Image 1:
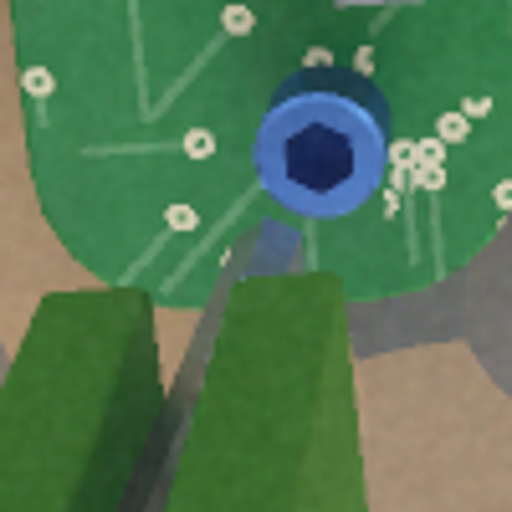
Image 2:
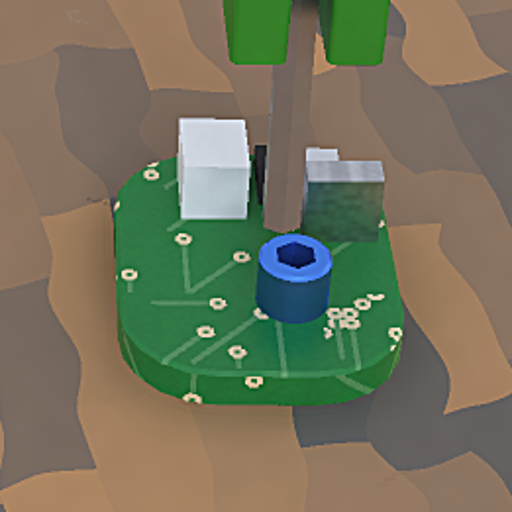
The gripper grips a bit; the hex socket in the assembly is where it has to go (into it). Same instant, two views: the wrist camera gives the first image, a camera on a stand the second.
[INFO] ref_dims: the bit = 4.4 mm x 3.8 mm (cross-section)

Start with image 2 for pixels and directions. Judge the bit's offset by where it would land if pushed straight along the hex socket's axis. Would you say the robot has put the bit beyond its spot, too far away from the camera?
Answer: No

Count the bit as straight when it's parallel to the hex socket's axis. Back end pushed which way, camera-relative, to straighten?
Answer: Toward the camera.

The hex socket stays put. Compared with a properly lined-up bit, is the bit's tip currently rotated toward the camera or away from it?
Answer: The tip is rotated 3° toward the camera.

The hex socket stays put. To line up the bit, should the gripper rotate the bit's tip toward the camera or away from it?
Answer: Rotate the tip 3° away from the camera.

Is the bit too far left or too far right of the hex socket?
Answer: left
